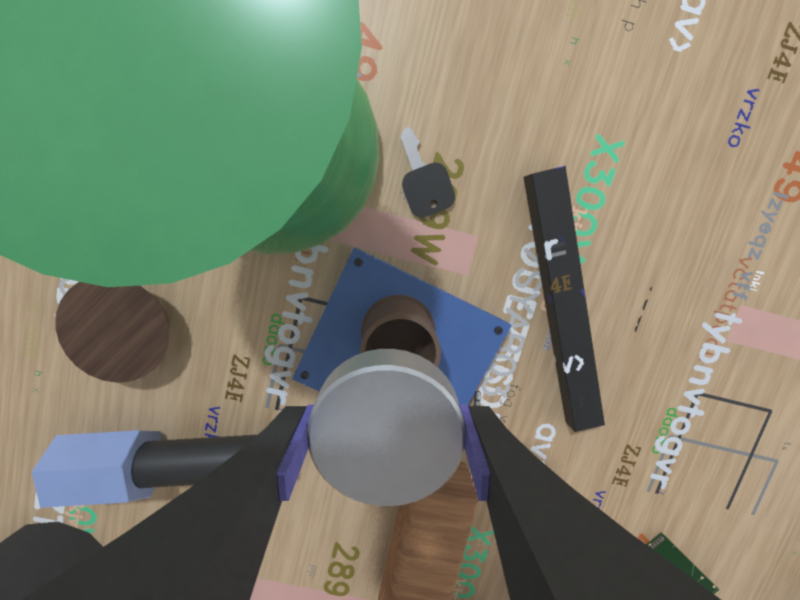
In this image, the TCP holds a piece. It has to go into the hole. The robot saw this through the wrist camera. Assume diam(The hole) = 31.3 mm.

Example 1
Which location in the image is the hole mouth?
[400, 353]
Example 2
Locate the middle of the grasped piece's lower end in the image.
[389, 380]
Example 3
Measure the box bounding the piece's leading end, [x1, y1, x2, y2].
[356, 349, 423, 410]
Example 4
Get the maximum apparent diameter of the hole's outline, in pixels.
71 px
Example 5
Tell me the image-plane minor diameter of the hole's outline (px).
68 px
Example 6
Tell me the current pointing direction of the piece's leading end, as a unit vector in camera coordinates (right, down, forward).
[0.00, -0.24, 0.97]
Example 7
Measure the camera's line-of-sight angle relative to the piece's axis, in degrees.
25 degrees
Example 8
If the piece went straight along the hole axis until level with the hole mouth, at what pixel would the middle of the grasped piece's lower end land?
[389, 354]
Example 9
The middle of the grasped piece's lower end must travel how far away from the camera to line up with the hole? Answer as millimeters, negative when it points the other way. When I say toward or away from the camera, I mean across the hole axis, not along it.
0
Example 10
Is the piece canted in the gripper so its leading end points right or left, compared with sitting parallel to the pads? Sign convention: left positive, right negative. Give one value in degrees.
0
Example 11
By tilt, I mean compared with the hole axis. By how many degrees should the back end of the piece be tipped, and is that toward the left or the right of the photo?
2°, toward the right.
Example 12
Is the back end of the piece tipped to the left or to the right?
left
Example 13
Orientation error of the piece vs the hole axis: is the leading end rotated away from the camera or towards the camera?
towards
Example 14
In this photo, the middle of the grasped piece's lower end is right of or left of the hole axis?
left
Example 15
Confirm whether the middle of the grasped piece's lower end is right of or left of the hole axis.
left
